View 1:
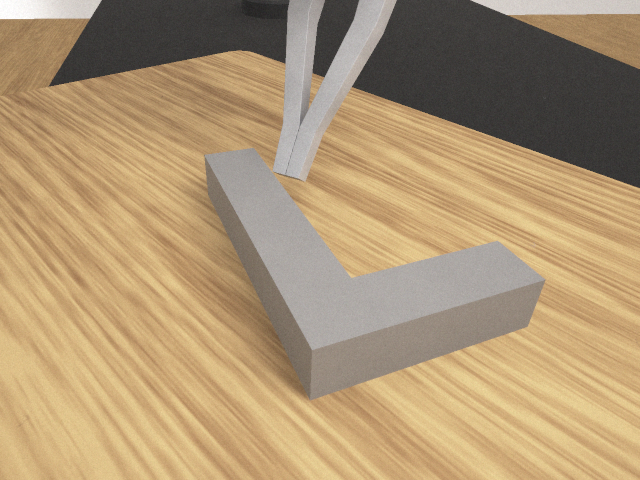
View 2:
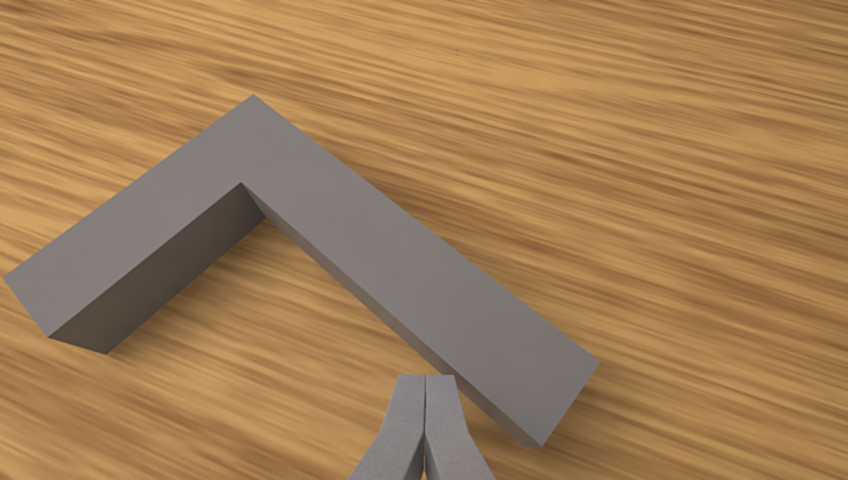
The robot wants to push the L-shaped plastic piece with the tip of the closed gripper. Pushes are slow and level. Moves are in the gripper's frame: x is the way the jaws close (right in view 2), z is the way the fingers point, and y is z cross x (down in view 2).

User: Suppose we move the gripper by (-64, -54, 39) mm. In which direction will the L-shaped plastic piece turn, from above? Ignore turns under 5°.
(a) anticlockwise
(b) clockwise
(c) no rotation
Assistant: c

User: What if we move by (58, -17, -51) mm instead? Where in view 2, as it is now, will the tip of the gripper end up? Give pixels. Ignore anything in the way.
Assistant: (819, 467)

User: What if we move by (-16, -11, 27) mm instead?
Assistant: (379, 317)
